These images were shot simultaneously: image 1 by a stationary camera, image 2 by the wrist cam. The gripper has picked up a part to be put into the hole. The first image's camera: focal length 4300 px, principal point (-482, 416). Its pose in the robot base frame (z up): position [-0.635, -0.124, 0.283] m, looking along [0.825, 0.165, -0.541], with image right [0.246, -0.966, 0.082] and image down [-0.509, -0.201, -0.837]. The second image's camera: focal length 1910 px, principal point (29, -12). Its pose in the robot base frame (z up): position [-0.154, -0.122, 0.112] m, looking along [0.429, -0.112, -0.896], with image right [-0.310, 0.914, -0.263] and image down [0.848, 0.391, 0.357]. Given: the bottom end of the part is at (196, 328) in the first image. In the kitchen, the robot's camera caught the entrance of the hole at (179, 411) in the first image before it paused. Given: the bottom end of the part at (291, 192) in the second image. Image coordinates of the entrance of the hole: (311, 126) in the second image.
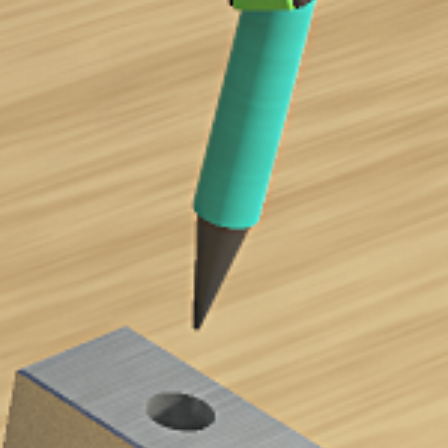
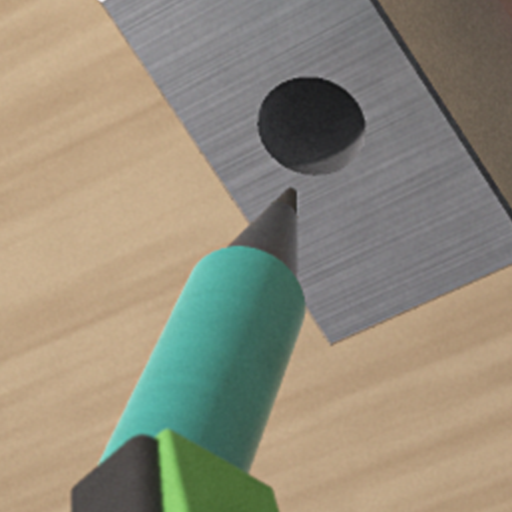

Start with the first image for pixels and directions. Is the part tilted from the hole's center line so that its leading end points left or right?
left
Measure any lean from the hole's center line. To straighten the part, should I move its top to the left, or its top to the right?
Top to the left
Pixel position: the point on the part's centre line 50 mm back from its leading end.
(270, 37)
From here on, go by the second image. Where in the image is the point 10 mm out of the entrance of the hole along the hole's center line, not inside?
(297, 170)
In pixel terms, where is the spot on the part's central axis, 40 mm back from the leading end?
(192, 426)
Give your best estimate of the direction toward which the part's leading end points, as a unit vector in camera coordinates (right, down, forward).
[0.31, -0.34, 0.89]
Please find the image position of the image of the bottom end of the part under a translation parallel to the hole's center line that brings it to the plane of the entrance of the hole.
(312, 123)
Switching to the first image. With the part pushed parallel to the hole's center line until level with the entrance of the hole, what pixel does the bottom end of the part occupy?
(179, 412)
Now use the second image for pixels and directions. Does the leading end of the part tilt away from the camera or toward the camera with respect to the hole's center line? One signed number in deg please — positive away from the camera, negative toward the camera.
0
